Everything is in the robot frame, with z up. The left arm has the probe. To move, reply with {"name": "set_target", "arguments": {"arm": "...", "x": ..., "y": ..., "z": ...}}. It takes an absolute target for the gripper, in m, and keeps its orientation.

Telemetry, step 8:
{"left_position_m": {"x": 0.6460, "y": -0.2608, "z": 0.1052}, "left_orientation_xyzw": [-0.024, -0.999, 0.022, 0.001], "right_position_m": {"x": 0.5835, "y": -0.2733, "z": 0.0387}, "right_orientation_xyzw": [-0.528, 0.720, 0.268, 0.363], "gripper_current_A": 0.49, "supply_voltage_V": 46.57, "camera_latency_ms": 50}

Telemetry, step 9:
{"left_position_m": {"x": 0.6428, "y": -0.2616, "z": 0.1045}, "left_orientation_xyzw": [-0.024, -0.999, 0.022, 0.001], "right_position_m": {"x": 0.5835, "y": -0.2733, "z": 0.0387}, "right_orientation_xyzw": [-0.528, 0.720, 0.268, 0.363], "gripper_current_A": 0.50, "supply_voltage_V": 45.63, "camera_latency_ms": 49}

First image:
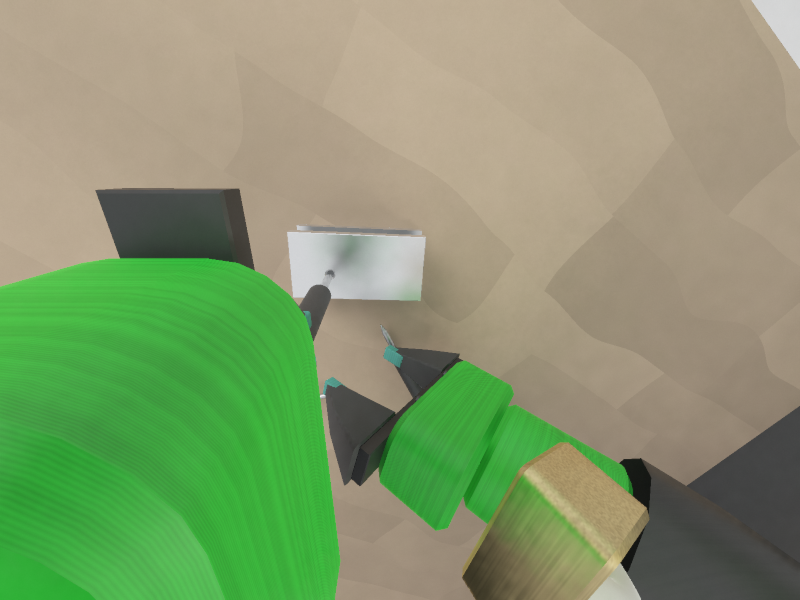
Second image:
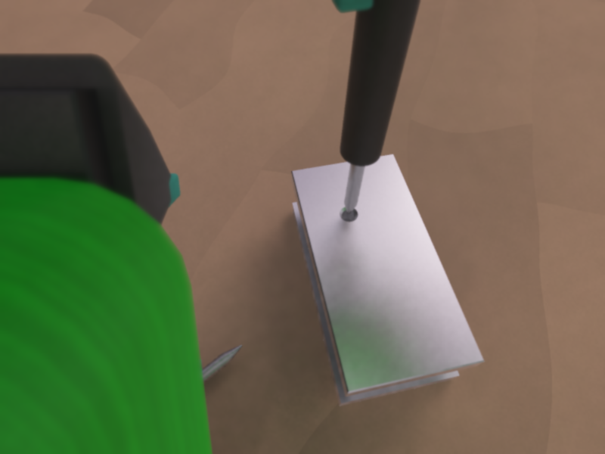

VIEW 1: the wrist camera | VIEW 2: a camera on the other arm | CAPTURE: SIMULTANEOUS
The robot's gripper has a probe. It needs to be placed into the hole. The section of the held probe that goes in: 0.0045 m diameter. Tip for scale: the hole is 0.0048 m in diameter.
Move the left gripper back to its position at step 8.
{"name": "set_target", "arguments": {"arm": "left", "x": 0.6460, "y": -0.2608, "z": 0.1052}}

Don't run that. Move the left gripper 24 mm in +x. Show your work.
Now at {"x": 0.6428, "y": -0.2616, "z": 0.1045}
Move by {"x": 0.0240, "y": 0.0000, "z": 0.0000}
x: 0.6428 + 0.0240 = 0.6668
y: -0.2616 + 0.0000 = -0.2616
z: 0.1045 + 0.0000 = 0.1045
Answer: {"name": "set_target", "arguments": {"arm": "left", "x": 0.6668, "y": -0.2616, "z": 0.1045}}
